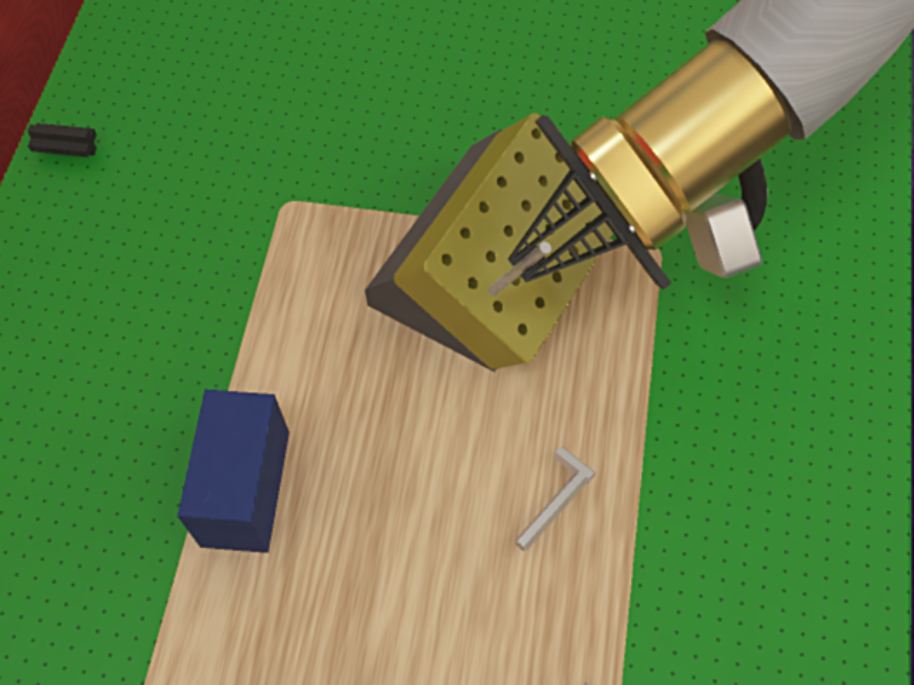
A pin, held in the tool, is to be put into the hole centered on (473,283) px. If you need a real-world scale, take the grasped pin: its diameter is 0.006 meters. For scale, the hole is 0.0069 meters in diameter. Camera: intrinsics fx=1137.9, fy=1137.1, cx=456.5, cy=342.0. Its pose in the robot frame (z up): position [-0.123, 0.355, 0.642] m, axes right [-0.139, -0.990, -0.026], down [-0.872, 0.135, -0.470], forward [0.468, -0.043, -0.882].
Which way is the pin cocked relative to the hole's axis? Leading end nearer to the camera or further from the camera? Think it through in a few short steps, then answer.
Leading end at (491, 292)
50 mm back along its center line: (526, 262)
If it were straight, that would be at (538, 276)
The difference has a component of 6.0 px nearer to the camera
At about 1.58 px/mm, that's 6.0 / 1.58 = 3.8 mm
Its back end leans asin(3.8 / 50) = 4° that way, so its leading end points further from the camera
So: further

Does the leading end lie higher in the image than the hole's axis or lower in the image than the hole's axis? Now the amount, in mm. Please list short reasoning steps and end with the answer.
Leading end at (491, 292), hole at (473, 283)
Gap along the axis ≈ 27.8 mm
Pushed straight in, it lands at (467, 299)
Its miss has a component of 14.0 px toward the bottom of the picture
Scale that way ≈ 1.71 px/mm
Offset = 14.0 / 1.71 = 8.2 mm
So: lower, 8.2 mm

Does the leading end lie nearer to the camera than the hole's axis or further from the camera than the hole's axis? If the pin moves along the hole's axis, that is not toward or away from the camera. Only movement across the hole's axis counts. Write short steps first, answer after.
Leading end at (491, 292), hole at (473, 283)
Gap along the axis ≈ 27.8 mm
Pushed straight in, it lands at (467, 299)
Its miss has a component of 10.9 px nearer to the camera
Scale that way ≈ 1.47 px/mm
Offset = 10.9 / 1.47 = 7.4 mm
So: nearer

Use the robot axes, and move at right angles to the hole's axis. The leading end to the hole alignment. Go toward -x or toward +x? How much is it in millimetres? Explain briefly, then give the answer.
Move toward the bottom of the picture ≈ -8.2 mm, along [-0.85, -0.19, -0.49]
Move further from the camera ≈ 7.4 mm, along [0.37, -0.87, -0.32]
x: -8.2 × -0.85 + 7.4 × 0.37 = 9.7 mm
So: +x, 9.7 mm

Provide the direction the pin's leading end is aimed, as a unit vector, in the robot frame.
[0.24, 0.34, -0.91]

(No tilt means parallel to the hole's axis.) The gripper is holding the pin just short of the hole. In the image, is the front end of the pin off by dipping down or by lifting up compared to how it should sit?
down

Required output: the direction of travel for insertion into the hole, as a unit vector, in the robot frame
[0.37, 0.45, -0.81]
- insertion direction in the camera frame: [-0.48, 0.12, 0.87]
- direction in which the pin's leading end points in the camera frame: [-0.35, 0.27, 0.90]
